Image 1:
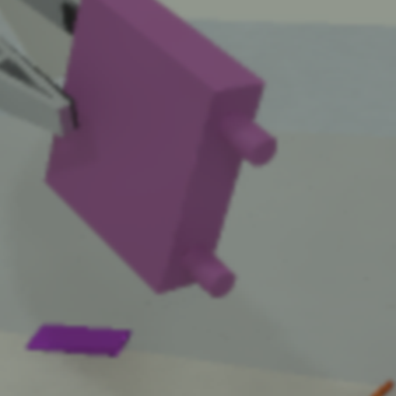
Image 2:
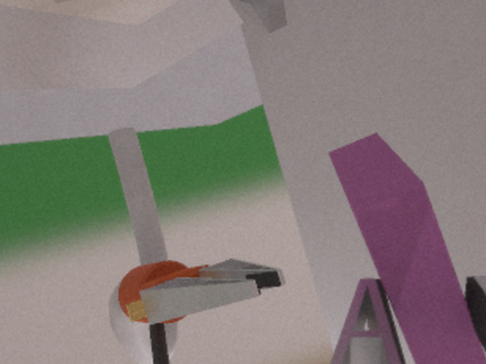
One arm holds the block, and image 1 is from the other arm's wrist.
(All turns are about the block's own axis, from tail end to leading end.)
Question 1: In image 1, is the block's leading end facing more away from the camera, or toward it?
toward
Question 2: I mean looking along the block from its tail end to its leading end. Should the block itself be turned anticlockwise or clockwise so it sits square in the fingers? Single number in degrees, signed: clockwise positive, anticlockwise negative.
21
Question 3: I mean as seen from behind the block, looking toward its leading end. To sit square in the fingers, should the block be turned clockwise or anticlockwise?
clockwise
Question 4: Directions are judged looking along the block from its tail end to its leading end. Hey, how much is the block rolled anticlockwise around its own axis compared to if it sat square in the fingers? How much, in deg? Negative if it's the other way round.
21
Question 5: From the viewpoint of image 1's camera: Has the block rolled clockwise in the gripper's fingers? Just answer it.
yes
